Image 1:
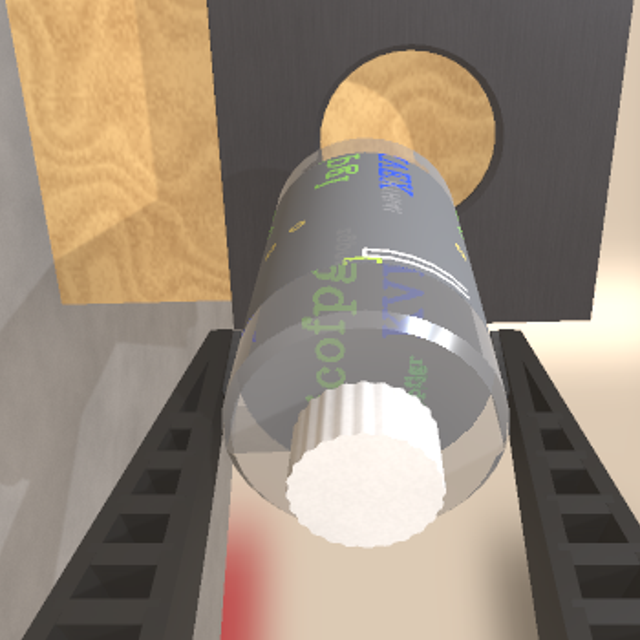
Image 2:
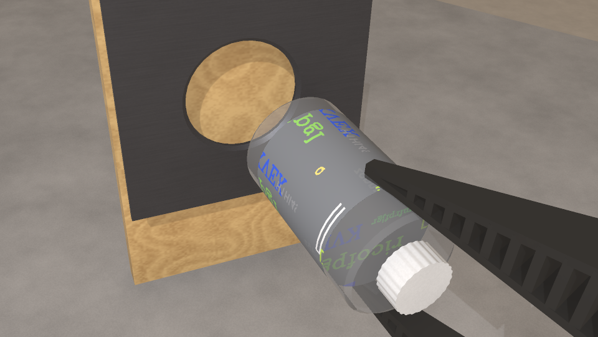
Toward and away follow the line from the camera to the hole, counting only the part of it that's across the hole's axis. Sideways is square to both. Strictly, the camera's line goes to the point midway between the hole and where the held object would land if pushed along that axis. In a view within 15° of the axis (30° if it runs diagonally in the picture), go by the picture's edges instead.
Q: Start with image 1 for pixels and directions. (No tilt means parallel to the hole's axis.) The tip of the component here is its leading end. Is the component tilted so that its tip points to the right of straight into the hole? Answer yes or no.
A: yes
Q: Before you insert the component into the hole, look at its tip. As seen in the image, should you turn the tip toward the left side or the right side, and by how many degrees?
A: The left side, 4 degrees
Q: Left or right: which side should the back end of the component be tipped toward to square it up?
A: Right
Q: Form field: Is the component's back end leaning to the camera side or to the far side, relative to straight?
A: The back end leans 5° to the far side.
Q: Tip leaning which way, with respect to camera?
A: Toward the camera.
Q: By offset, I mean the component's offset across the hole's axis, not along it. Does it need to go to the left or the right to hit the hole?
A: right
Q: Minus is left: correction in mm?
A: 18.8 mm
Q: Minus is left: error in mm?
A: -18.8 mm
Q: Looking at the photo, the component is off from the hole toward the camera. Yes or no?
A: No
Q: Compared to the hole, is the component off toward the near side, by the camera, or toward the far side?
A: Toward the far side, 12.0 mm.
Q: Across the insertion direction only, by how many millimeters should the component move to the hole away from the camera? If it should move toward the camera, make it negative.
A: -12.0 mm
